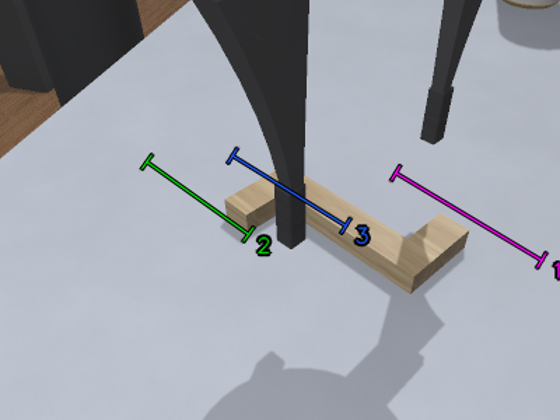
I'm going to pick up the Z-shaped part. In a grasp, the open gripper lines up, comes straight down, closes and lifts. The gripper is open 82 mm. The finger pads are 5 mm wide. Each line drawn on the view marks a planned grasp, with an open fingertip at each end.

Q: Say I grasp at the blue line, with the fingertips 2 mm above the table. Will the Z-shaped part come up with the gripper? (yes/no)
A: no
